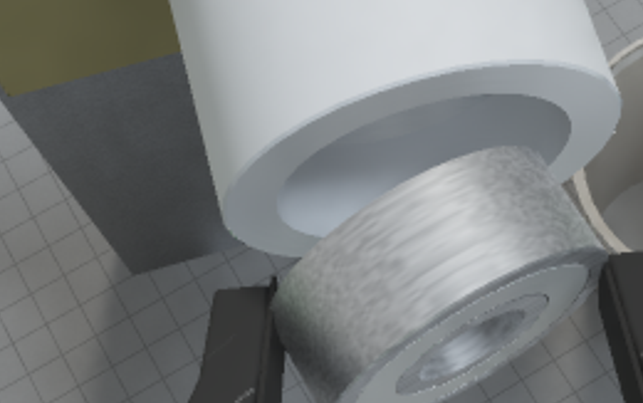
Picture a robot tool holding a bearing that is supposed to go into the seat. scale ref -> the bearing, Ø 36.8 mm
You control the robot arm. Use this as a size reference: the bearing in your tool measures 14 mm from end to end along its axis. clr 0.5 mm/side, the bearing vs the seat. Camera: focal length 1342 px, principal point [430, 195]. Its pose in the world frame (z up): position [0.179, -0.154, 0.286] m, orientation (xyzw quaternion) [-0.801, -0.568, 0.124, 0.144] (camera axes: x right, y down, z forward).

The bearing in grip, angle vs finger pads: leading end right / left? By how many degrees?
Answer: Left, 26 degrees
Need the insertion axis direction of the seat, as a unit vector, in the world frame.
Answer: [-1.00, 0.05, 0.00]
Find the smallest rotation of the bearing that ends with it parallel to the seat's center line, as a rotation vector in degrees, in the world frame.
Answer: [0, 0, -14]
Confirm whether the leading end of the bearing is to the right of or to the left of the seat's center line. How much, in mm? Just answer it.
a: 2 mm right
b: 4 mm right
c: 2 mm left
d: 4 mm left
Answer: d
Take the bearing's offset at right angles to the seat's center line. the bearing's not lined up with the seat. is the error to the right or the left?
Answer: to the left
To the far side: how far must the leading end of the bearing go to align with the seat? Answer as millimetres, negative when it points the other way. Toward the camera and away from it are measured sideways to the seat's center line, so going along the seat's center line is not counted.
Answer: 6
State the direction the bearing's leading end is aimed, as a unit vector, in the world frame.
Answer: [-0.98, -0.20, -0.01]
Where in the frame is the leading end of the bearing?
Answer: [410, 244]
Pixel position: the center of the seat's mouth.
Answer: [425, 171]
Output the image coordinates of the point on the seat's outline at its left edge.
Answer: [279, 216]
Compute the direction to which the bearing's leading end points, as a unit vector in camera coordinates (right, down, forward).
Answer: [-0.51, -0.79, 0.34]
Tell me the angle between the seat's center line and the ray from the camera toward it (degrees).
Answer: 68 degrees
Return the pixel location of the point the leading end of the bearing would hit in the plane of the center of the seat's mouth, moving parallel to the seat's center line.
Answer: [385, 163]
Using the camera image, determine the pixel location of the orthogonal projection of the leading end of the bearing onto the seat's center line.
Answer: [449, 250]
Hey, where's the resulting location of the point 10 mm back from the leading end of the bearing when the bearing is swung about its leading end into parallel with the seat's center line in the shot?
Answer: [433, 324]
